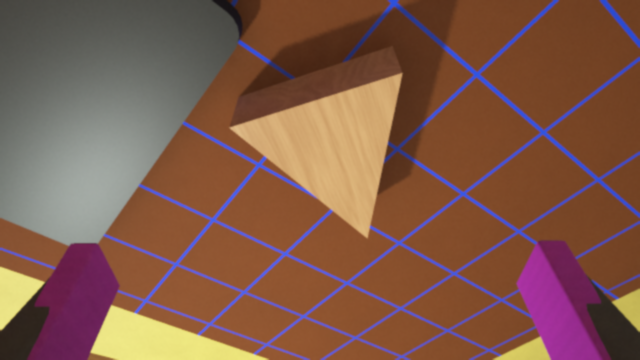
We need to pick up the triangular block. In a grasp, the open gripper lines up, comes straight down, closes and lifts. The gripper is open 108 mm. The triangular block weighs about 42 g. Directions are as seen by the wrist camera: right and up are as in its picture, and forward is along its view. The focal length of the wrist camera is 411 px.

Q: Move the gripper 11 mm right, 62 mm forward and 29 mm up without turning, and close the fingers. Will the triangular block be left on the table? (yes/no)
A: yes
